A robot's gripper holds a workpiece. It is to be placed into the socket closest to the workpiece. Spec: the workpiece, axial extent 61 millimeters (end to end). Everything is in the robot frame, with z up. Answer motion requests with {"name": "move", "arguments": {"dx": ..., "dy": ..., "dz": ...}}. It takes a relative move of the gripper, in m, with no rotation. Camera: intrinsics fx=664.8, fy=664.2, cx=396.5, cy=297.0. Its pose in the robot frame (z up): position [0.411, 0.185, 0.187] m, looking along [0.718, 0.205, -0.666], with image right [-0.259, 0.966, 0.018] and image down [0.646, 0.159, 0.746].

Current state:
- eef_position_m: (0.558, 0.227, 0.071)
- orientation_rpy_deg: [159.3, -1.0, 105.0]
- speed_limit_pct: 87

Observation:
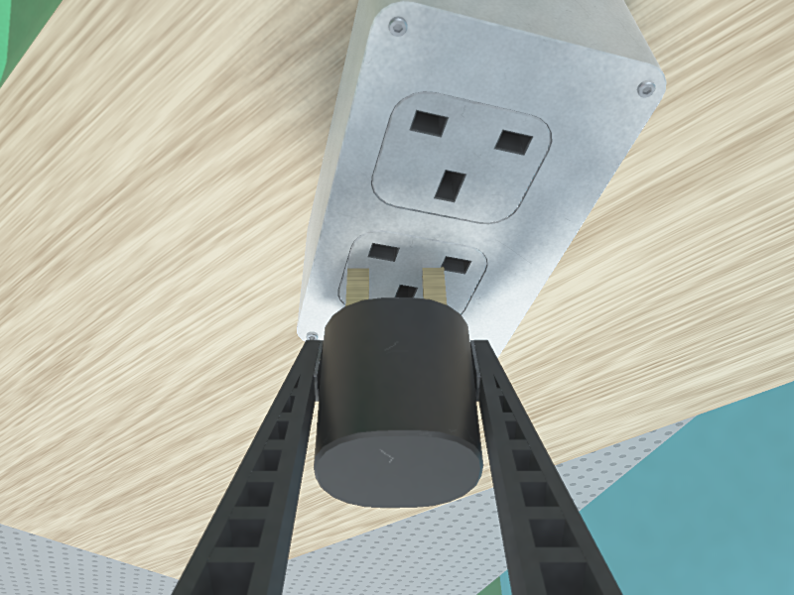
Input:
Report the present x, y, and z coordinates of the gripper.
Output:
(0.558, 0.227, 0.071)
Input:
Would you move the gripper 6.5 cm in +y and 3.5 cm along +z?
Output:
{"name": "move", "arguments": {"dx": 0.000, "dy": 0.065, "dz": 0.035}}
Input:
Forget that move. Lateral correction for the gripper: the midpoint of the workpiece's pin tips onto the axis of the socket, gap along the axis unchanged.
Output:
{"name": "move", "arguments": {"dx": -0.005, "dy": 0.003, "dz": 0.000}}
